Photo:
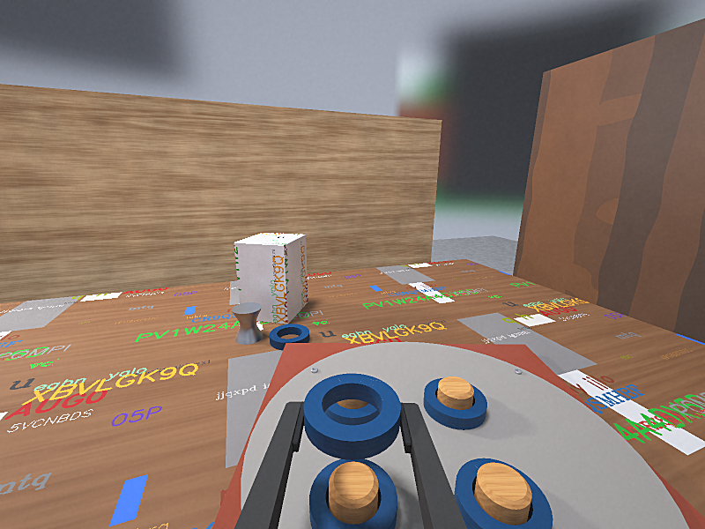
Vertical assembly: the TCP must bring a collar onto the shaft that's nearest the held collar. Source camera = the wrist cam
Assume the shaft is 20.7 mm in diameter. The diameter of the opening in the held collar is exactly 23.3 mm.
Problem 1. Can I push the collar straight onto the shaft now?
Yes. It's lined up and straight, so guide it straight on.
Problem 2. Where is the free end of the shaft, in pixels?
[353, 479]
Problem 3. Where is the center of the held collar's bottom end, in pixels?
[352, 419]
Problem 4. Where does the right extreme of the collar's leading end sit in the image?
[399, 420]
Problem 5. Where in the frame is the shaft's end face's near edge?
[353, 499]
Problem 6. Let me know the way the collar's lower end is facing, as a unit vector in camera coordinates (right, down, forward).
[-0.01, 0.96, 0.27]
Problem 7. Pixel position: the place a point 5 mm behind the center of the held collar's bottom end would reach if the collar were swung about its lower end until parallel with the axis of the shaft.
[352, 408]
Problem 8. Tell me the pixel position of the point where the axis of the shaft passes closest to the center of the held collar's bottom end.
[354, 420]
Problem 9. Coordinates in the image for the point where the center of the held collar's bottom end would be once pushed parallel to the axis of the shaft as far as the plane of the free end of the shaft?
[351, 478]
